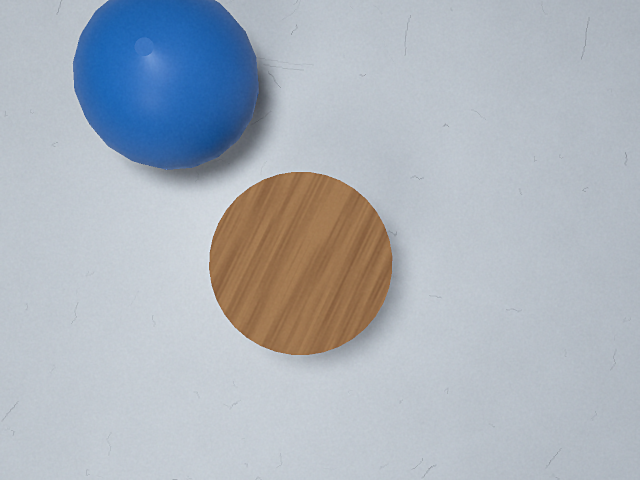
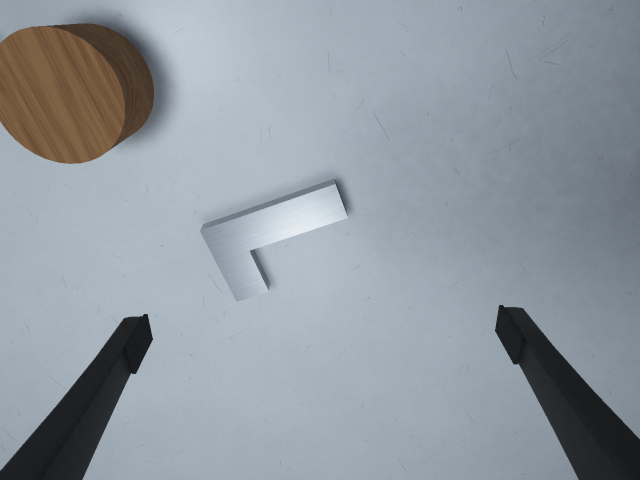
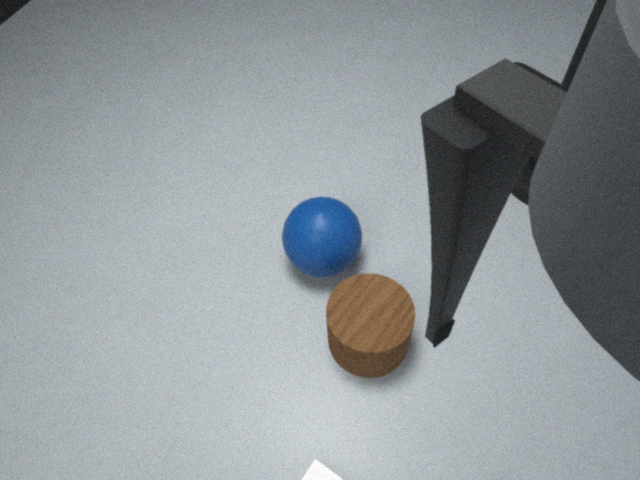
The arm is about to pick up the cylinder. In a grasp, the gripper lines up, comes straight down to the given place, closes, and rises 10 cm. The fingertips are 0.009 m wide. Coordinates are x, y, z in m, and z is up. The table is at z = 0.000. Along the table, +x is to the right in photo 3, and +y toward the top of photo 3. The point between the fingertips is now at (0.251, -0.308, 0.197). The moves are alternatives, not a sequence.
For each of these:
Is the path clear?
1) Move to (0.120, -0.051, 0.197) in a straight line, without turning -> Yes.
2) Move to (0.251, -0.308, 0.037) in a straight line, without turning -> Yes.
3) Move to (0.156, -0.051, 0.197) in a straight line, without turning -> Yes.
